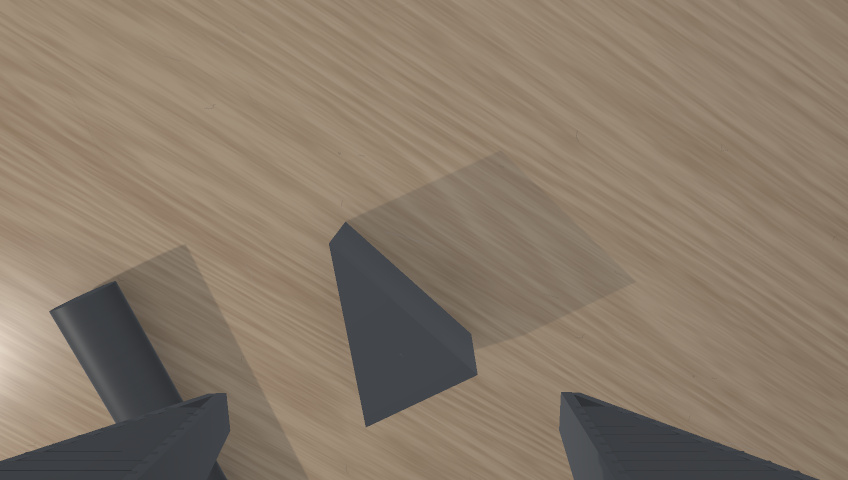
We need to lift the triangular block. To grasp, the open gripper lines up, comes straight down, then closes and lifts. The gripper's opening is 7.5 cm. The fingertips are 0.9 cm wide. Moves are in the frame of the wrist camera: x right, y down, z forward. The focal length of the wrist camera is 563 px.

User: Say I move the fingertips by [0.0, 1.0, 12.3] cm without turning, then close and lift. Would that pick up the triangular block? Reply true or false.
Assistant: true

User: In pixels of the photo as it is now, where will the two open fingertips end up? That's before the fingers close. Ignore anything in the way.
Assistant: [325, 350] and [493, 349]
